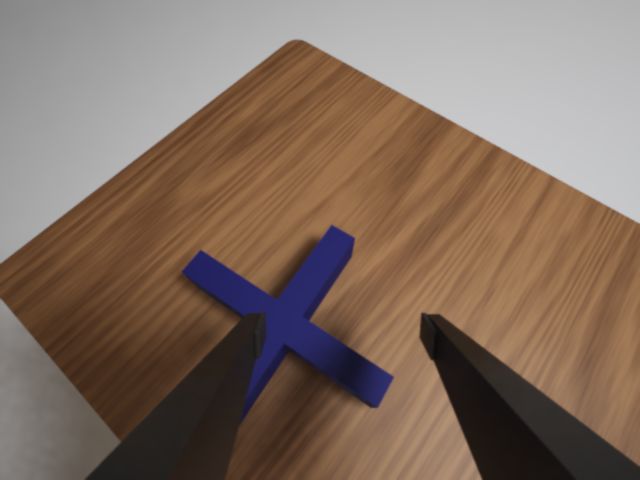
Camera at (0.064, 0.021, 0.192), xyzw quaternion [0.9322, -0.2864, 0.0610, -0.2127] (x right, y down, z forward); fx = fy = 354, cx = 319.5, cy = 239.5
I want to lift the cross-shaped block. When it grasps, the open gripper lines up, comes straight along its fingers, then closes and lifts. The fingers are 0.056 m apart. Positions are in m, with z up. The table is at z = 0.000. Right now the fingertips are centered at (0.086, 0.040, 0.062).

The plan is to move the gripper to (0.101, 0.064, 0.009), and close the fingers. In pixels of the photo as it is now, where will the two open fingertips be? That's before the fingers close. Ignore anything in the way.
(283, 292) and (387, 293)

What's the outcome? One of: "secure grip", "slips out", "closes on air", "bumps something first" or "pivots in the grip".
bumps something first
